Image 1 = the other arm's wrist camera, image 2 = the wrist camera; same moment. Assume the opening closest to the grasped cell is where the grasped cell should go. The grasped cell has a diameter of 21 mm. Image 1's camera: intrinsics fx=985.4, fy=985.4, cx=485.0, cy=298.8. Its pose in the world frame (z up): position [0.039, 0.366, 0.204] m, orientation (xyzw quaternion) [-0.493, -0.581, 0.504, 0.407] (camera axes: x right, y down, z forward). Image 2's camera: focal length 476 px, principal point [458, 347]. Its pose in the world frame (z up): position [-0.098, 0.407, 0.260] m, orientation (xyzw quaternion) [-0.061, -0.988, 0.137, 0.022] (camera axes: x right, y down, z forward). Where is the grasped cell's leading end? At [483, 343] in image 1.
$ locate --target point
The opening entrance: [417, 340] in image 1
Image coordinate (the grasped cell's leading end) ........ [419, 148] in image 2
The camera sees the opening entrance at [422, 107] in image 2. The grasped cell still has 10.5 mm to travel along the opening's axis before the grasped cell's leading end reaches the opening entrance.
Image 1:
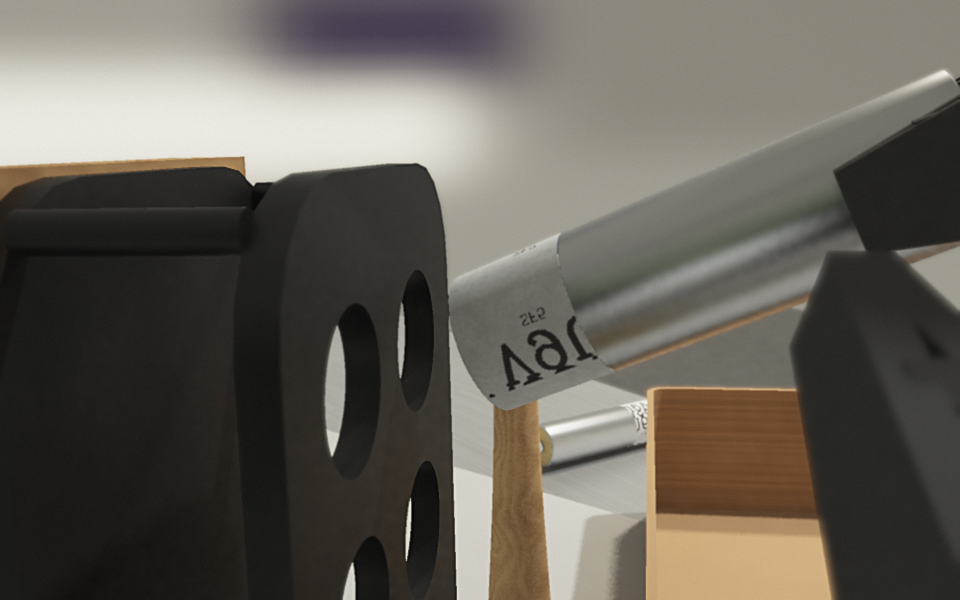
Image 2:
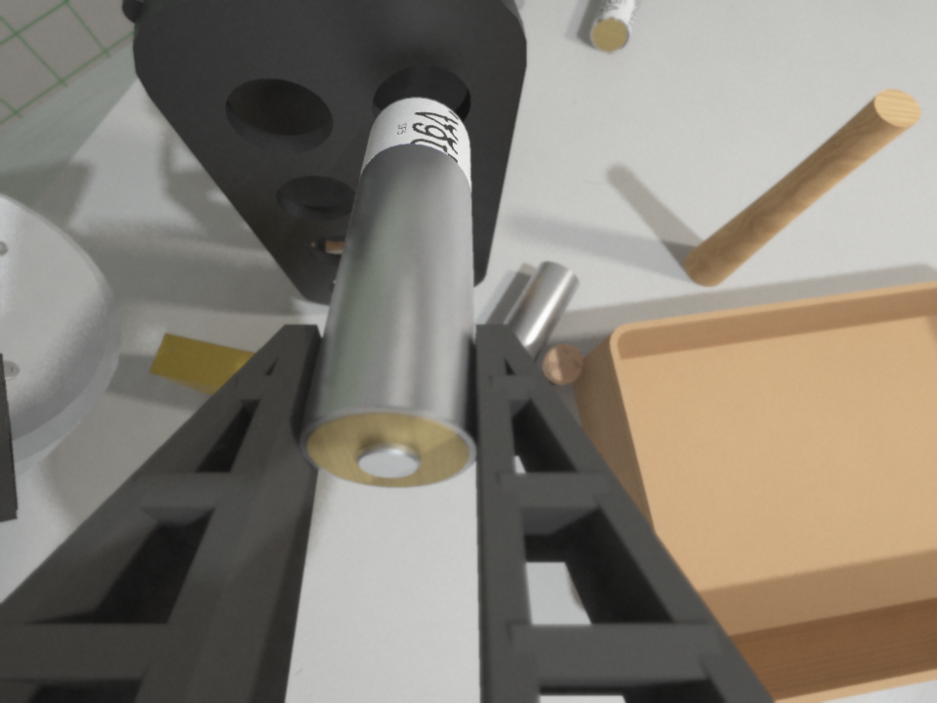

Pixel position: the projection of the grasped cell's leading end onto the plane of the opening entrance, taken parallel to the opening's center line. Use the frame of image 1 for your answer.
[414, 342]
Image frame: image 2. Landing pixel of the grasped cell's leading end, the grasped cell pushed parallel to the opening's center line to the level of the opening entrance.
[414, 107]
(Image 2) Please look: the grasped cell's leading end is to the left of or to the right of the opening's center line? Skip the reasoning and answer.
left
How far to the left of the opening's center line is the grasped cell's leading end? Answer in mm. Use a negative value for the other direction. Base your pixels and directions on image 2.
2
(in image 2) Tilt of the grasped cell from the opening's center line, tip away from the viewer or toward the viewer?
away
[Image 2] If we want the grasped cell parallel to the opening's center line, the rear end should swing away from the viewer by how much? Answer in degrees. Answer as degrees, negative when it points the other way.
23
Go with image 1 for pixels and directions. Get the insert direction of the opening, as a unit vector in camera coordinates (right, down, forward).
[-0.98, -0.01, 0.18]
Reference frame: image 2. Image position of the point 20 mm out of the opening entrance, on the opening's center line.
[432, 187]
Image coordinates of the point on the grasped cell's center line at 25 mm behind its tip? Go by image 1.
[639, 281]
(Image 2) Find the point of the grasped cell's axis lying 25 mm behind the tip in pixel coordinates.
[412, 221]
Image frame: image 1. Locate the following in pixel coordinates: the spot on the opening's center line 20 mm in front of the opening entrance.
[549, 342]
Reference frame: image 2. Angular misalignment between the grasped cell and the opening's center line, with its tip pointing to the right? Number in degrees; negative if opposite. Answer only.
6
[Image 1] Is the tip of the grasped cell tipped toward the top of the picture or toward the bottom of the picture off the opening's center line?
down
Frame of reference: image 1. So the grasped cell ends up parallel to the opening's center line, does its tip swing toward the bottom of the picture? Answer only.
no
